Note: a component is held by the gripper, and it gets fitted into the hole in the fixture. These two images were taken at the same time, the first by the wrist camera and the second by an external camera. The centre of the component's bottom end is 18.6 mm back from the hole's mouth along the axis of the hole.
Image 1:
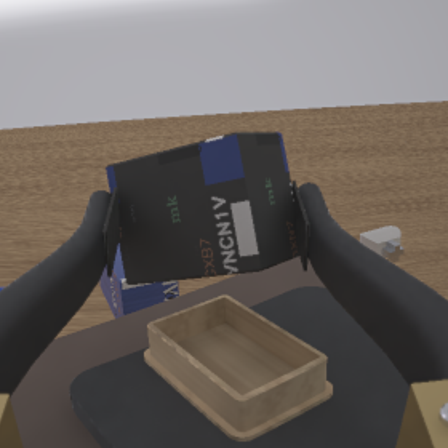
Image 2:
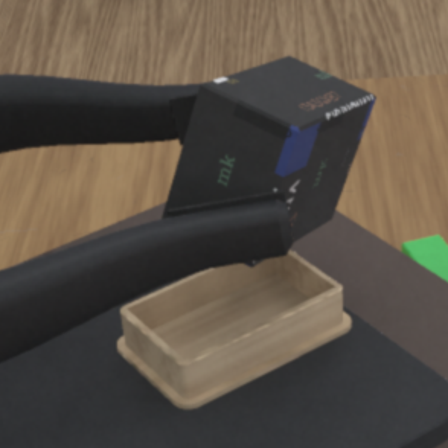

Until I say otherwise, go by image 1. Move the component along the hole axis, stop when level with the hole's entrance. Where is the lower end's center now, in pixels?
(218, 330)
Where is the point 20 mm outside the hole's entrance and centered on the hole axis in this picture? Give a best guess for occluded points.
(229, 275)
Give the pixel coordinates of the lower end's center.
(214, 271)
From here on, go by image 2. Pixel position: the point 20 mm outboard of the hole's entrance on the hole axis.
(225, 227)
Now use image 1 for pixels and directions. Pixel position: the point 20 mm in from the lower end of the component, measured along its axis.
(201, 197)
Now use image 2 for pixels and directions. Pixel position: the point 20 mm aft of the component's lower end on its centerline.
(275, 144)
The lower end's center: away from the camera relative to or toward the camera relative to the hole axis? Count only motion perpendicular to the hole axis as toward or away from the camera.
Away
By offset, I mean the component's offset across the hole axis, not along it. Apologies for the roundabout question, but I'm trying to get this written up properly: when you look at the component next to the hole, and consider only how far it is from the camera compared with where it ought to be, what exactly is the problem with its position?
It's too far from the camera
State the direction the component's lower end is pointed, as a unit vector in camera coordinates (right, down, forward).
[-0.27, 0.83, 0.49]
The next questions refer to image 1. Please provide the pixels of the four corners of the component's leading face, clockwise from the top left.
(129, 285), (178, 270), (301, 255), (260, 271)
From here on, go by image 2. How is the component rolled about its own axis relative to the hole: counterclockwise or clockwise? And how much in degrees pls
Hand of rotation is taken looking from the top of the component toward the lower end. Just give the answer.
Counterclockwise, 25.1°
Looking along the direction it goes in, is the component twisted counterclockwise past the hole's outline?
Yes.
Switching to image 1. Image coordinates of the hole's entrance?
(232, 340)
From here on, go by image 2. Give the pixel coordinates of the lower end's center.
(249, 221)
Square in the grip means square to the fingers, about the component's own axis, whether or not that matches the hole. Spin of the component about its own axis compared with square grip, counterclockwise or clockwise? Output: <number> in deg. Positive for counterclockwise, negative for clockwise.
-33.7
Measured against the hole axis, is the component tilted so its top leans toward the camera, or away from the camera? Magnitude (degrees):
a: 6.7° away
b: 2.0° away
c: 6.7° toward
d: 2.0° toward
a
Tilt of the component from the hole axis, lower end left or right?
Left
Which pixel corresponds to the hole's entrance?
(231, 297)
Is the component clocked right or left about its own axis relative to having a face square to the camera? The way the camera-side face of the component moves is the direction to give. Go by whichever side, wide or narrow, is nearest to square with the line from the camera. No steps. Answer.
Left
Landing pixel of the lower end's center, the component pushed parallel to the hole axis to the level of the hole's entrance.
(254, 286)
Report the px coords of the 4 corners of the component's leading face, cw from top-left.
(164, 222), (248, 181), (327, 221), (250, 267)
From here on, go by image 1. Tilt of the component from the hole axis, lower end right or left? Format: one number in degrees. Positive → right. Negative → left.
+6.6
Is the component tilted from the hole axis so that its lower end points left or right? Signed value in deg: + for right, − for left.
+6.6
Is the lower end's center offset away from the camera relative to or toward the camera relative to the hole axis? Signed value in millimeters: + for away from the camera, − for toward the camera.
+6
